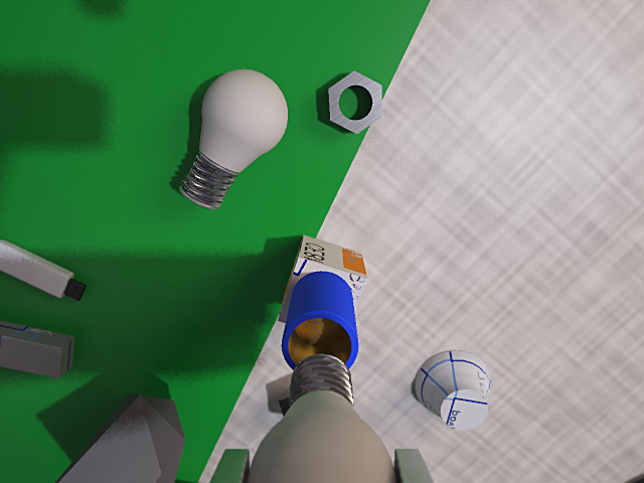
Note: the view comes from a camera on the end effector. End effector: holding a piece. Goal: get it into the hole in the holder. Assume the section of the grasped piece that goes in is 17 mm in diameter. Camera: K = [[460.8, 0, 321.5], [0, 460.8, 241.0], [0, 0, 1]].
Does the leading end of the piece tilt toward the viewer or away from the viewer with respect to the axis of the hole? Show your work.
If it were straight, the piece would be seen about 32° from end-on
It's seen about 36° from end-on
Its rear end leans 36 - 32 = 4° away from the viewer, so its leading end points toward the viewer
Answer: Toward
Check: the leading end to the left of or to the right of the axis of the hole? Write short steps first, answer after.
Leading end at [321, 378], hole at [319, 347]
Gap along the axis ≈ 6.7 mm
Pushed straight in, it lands at [321, 365]
Its miss has a component of 2.3 px to the right
Scale that way ≈ 3.43 px/mm
Offset = 2.3 / 3.43 = 0.7 mm
Answer: Right
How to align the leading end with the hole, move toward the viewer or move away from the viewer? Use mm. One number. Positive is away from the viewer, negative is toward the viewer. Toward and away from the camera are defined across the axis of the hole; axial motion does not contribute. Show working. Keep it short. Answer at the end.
Leading end at [321, 378], hole at [319, 347]
Gap along the axis ≈ 6.7 mm
Pushed straight in, it lands at [321, 365]
Its miss has a component of 18.2 px away from the viewer
Scale that way ≈ 3.07 px/mm
Offset = 18.2 / 3.07 = 5.9 mm
Answer: -5.9
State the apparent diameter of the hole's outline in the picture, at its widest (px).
63
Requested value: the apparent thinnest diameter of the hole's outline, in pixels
57
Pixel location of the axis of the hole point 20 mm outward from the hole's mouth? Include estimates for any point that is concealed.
[318, 386]
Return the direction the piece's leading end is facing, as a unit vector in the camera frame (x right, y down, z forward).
[-0.01, -0.33, 0.94]
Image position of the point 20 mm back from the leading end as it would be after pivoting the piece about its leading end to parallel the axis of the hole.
[319, 424]
